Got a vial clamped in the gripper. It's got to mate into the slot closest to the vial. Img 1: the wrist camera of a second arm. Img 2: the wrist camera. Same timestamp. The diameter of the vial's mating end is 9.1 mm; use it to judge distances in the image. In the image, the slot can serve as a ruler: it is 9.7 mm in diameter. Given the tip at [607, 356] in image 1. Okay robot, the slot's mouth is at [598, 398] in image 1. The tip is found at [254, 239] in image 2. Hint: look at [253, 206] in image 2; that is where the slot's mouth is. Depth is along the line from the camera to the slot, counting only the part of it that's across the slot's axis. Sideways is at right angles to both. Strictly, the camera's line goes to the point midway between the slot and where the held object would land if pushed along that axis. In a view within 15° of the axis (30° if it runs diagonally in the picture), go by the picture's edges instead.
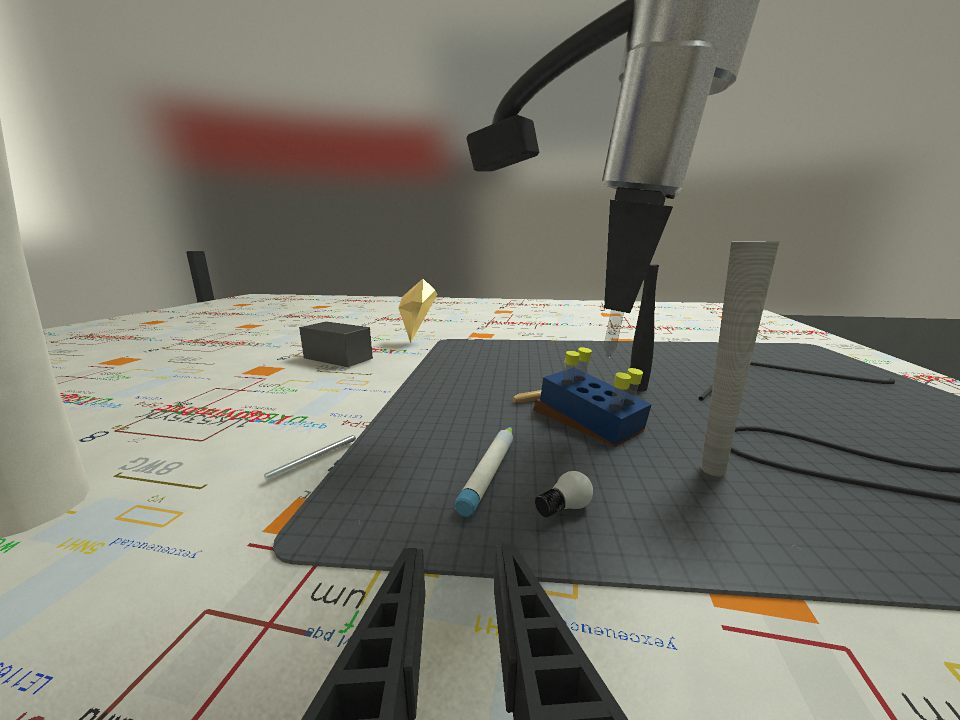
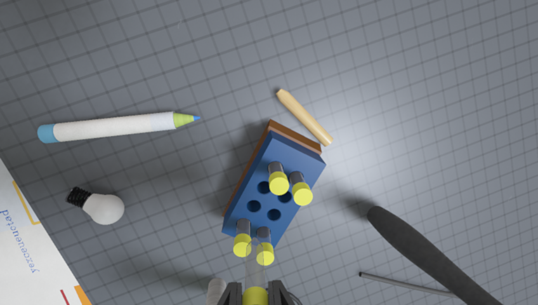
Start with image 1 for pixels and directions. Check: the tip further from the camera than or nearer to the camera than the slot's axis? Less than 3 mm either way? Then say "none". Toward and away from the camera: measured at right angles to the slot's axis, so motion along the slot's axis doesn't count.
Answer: none
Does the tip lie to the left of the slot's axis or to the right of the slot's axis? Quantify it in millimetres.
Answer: 0 mm
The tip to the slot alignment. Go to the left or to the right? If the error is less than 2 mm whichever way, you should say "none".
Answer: none
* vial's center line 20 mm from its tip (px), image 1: [613, 331]
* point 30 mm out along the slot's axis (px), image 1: [606, 363]
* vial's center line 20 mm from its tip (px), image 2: [254, 264]
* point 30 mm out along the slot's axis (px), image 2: [254, 233]
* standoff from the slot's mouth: 35 mm
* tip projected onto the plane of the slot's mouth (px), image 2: [254, 206]
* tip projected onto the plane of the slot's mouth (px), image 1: [598, 398]
